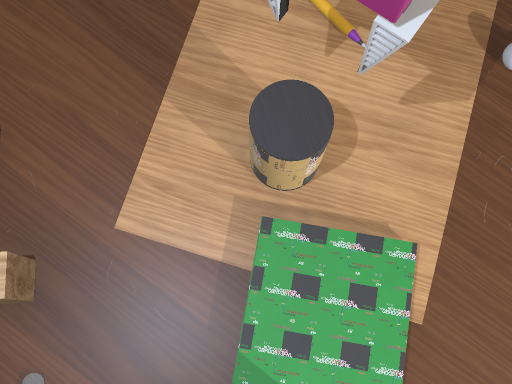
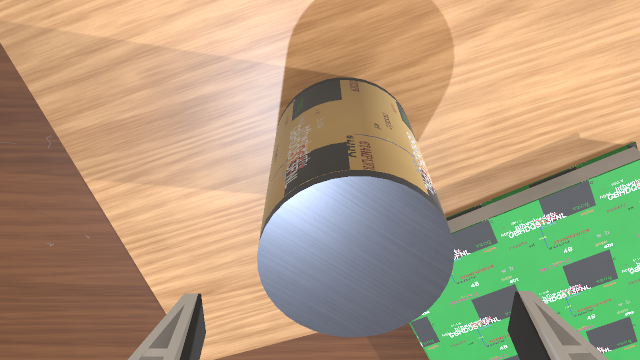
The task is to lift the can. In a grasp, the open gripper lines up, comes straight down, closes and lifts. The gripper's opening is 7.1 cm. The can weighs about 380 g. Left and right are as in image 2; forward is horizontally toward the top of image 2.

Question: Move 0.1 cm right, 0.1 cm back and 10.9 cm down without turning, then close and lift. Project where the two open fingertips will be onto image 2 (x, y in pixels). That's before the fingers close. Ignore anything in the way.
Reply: (255, 131) and (431, 130)

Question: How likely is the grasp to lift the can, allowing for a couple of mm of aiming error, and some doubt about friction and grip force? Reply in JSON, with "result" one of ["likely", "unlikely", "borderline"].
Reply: {"result": "unlikely"}

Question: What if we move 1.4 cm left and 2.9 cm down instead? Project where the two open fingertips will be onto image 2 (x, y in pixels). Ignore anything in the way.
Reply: (173, 241) and (430, 240)
